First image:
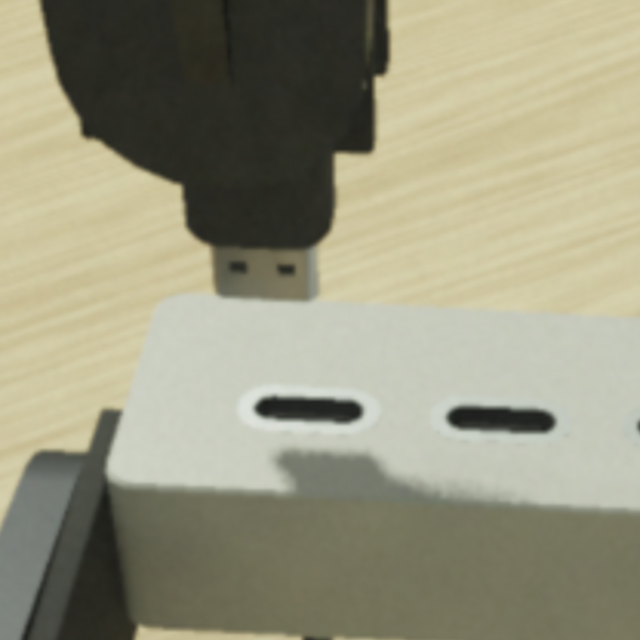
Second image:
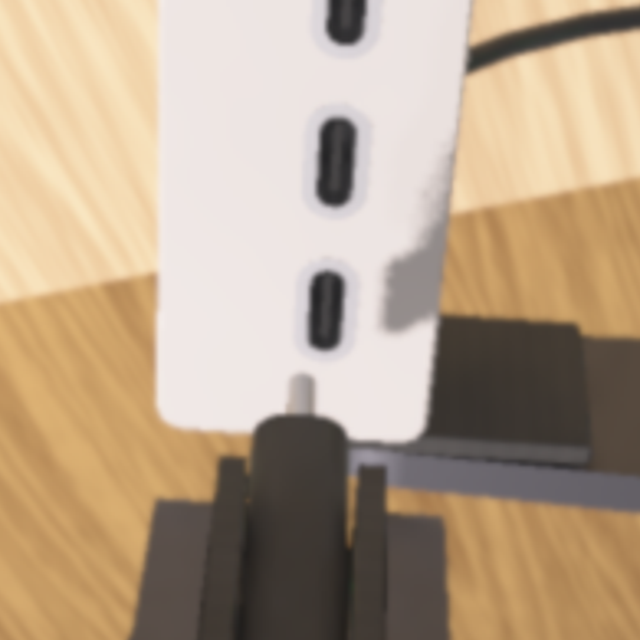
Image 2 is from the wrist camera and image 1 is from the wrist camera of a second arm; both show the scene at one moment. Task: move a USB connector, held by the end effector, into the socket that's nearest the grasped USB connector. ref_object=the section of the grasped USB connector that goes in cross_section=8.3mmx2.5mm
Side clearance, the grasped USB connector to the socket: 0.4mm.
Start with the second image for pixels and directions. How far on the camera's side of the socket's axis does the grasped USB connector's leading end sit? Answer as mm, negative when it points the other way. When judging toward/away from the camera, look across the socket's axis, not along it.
-3.1
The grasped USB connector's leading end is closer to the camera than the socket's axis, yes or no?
no
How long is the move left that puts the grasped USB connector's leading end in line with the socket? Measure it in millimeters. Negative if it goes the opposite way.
-1.7
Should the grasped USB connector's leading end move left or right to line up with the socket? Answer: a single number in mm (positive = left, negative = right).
-1.7
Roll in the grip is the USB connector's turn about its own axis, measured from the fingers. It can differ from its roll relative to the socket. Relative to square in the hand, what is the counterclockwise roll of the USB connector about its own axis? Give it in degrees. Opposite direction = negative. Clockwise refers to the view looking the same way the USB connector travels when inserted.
0
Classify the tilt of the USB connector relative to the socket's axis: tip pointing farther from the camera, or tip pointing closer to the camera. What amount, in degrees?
0 degrees
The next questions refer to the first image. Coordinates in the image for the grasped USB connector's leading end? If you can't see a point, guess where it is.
[267, 293]
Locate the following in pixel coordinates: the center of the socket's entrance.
[309, 409]
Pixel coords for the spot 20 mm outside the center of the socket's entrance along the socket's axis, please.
[299, 202]
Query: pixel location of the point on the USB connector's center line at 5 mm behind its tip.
[263, 241]
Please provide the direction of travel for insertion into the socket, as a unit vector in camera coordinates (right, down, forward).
[-0.05, 0.76, 0.65]
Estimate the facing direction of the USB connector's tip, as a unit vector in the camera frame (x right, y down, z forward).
[-0.05, 0.74, 0.67]
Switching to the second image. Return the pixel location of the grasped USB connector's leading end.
[300, 408]
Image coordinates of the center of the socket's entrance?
[326, 311]
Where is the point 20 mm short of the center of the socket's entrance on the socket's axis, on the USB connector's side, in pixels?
[318, 455]
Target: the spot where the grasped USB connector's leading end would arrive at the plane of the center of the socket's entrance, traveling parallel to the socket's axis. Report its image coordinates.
[305, 337]
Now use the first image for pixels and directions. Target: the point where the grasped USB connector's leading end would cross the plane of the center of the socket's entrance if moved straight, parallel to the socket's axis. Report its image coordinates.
[273, 394]
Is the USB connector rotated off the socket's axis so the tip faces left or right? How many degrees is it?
0 degrees
